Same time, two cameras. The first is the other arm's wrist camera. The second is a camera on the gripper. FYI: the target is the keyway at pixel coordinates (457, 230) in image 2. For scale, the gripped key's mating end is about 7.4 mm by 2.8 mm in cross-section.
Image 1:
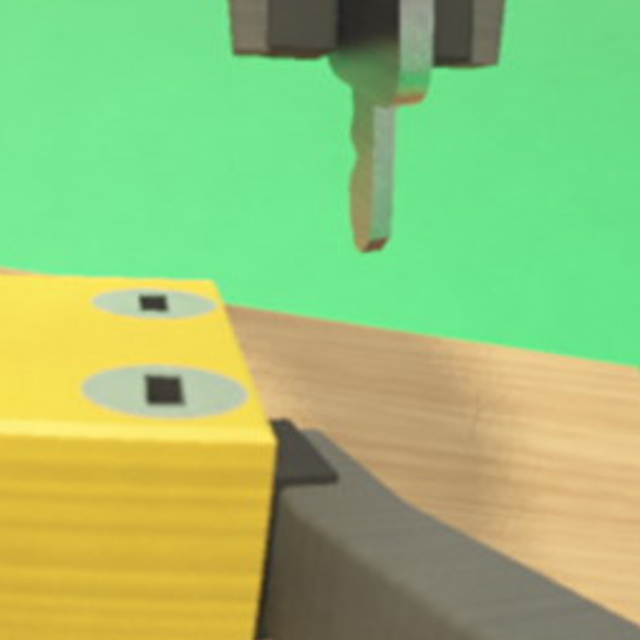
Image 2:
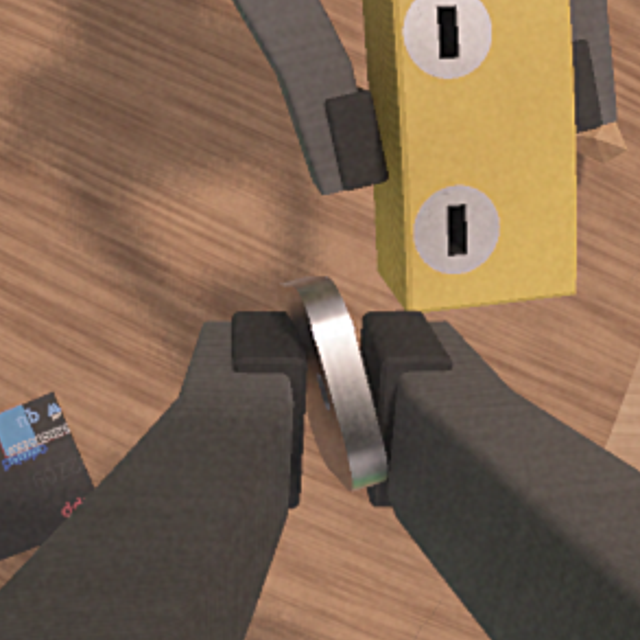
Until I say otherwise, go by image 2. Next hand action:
Swing the gripped key's back end 4° left and 14° down in the image, pivoting on its leading end. Roll it 10° clockwise, as seen from its back end. Shift the gripped key 25 mm right and 17 mm up in the image. Then slide it straight in.

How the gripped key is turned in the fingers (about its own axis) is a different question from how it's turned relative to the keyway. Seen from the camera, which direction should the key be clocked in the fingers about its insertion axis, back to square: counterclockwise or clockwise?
clockwise

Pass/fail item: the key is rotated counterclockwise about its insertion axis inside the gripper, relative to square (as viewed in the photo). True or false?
True
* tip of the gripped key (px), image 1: (367, 248)
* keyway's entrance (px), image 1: (153, 303)
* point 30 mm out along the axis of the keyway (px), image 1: (160, 15)
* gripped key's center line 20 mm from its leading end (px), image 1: (372, 88)
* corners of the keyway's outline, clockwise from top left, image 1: (138, 294), (166, 295), (169, 312), (139, 311)
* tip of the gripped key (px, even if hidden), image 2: (286, 353)
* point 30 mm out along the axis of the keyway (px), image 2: (524, 283)
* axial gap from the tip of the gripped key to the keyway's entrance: 4 mm
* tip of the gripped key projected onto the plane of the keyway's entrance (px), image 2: (284, 345)
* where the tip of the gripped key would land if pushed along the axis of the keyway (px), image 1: (365, 279)

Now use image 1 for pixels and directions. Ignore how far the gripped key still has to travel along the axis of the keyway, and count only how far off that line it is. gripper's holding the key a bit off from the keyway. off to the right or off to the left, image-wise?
to the right

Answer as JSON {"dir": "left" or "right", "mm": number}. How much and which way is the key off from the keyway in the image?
{"dir": "right", "mm": 24}

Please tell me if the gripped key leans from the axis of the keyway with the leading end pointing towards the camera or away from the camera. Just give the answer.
away

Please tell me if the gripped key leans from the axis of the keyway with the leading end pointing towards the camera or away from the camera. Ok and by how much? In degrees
15° away

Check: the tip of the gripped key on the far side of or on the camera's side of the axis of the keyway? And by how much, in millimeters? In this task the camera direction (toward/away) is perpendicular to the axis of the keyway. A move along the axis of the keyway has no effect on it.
19 mm to the far side

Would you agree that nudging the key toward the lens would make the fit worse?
No
